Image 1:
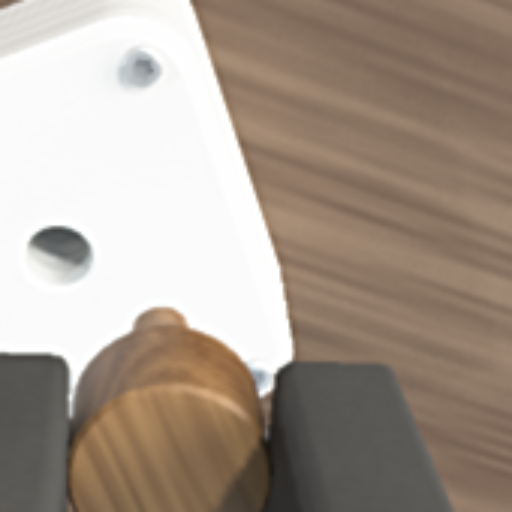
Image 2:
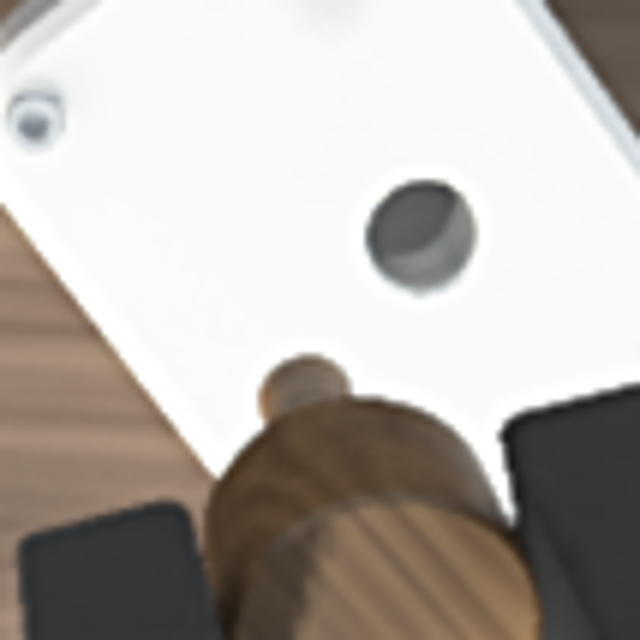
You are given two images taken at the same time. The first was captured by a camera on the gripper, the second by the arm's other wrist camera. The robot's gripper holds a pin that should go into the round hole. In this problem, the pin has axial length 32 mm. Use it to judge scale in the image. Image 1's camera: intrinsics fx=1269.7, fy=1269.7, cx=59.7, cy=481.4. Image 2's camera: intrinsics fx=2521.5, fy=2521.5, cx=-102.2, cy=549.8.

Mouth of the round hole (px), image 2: [423, 235]
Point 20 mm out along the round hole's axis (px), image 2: [468, 297]
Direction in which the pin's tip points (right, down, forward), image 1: [0.05, -0.50, 0.87]
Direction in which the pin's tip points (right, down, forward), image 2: [0.00, -0.48, 0.88]
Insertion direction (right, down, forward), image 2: [0.05, -0.33, 0.94]
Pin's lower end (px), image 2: [305, 397]
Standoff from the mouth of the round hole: 22 mm
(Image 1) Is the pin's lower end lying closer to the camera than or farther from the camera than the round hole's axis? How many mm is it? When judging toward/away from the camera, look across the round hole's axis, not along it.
Closer, 4 mm
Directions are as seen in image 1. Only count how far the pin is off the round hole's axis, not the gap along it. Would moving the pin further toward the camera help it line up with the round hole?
No
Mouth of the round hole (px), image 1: [57, 259]
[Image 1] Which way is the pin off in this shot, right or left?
It's off to the right.
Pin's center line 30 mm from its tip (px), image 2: [380, 621]
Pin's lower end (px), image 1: [160, 334]
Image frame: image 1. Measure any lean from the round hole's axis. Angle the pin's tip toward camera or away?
toward
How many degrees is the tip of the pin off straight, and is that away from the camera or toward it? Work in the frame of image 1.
10°, away from the camera
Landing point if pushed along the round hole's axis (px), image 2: [274, 320]
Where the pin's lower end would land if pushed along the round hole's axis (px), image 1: [158, 236]
